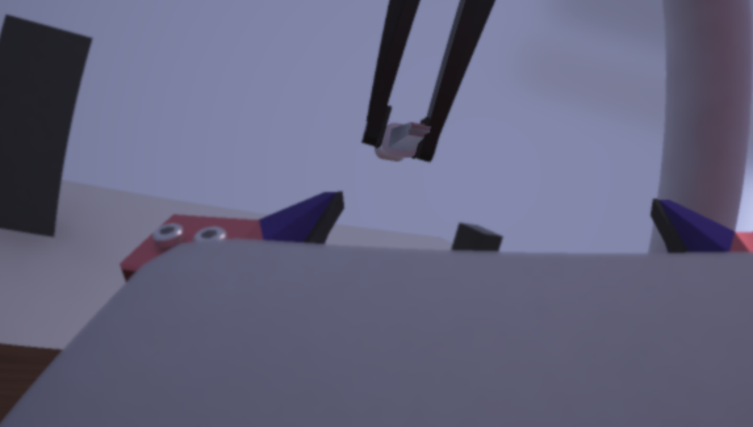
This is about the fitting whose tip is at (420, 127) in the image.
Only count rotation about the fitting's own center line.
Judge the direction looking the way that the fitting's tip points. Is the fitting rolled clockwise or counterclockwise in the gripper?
Clockwise
